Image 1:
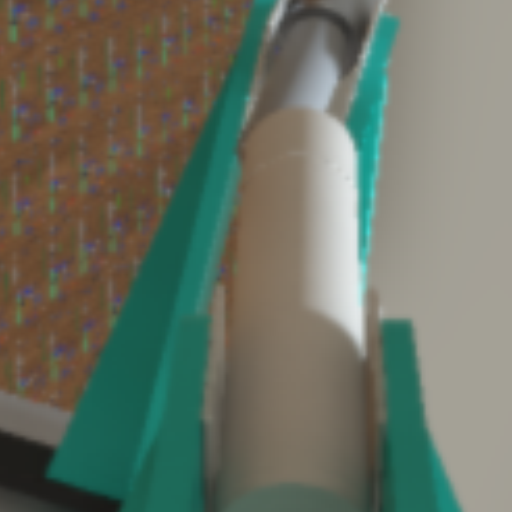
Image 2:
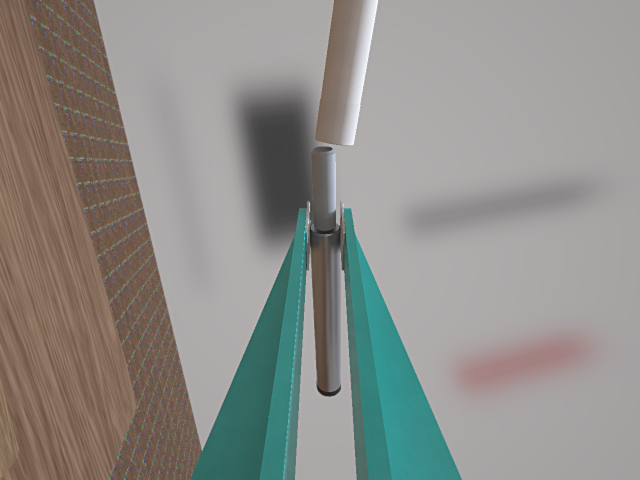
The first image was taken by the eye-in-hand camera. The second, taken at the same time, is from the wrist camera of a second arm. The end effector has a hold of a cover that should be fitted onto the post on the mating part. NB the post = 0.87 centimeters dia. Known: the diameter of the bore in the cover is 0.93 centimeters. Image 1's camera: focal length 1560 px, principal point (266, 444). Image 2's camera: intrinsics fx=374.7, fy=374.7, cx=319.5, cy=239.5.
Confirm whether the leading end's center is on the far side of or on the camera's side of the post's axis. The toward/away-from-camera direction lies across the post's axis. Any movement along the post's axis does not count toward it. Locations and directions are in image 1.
camera's side
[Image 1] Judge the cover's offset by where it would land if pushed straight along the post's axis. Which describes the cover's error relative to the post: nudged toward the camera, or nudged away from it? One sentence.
It's nudged toward the camera.
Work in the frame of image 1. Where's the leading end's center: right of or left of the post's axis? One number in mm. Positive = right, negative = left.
4
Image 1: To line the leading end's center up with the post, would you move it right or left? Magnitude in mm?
4 mm left
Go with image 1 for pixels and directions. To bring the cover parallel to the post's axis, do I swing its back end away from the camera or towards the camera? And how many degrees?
10° away
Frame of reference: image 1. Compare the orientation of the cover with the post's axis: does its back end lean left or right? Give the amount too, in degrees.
9° right
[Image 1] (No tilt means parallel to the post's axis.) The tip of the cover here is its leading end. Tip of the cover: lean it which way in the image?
Right
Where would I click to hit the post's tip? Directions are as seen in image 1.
(267, 158)
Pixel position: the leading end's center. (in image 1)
(299, 159)
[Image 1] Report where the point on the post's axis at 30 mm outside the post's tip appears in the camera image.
(206, 298)
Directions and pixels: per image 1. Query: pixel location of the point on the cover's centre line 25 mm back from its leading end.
(297, 257)
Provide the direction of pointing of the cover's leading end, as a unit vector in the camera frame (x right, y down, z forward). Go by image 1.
[0.03, -0.57, 0.82]
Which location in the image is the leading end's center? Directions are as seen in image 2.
(334, 142)
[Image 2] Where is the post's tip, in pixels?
(323, 149)
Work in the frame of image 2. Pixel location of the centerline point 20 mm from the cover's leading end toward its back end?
(343, 80)
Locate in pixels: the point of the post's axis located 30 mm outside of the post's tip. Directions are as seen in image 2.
(320, 53)
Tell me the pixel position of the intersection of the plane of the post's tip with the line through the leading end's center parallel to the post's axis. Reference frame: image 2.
(334, 146)
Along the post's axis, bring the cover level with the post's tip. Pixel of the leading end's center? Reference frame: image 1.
(302, 152)
